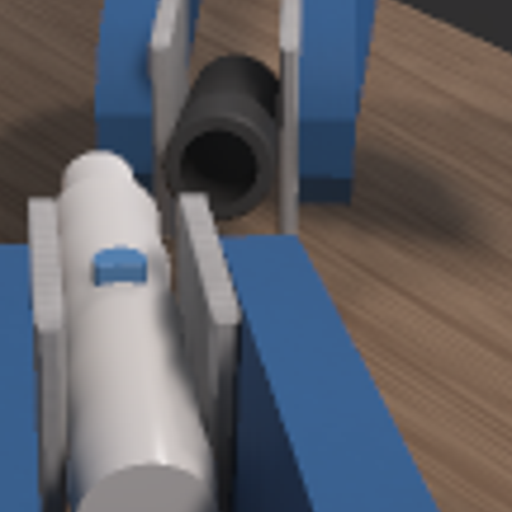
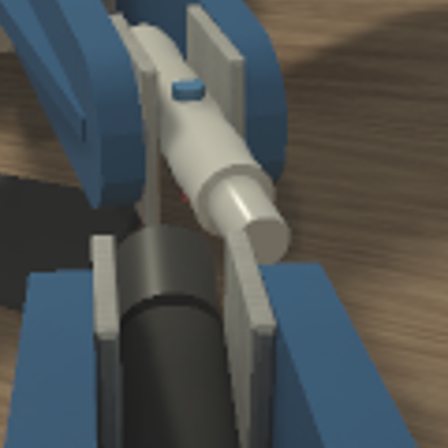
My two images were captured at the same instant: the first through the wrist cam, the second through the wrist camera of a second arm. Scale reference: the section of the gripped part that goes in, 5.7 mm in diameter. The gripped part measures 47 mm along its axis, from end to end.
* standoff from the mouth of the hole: 3.0 mm
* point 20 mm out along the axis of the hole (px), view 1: (200, 234)

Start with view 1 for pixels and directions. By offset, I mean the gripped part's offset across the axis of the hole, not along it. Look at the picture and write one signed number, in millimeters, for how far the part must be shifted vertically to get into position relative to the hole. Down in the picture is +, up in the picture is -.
-1.0 mm

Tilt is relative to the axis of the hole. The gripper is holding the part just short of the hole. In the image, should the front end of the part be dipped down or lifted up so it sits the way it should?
down

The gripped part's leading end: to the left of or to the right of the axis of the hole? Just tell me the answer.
left
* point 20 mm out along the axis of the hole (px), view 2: (150, 132)
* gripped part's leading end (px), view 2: (261, 243)
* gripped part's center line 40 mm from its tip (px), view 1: (137, 454)

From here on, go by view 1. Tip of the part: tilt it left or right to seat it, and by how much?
Right by 11°

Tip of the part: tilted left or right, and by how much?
Left by 11°
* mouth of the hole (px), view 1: (218, 167)
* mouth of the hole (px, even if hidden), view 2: (163, 261)
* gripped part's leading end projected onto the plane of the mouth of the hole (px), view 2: (265, 265)
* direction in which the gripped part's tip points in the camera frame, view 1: [0.00, -0.32, 0.95]
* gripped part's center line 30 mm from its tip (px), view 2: (176, 108)
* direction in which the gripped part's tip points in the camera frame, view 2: [0.19, 0.44, -0.88]
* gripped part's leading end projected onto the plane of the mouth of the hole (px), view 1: (103, 175)
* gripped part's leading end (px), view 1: (98, 184)
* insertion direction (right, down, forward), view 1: [0.20, -0.17, 0.96]

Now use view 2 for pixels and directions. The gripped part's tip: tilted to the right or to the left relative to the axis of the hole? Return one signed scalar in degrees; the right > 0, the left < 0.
12

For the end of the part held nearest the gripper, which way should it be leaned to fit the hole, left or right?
right
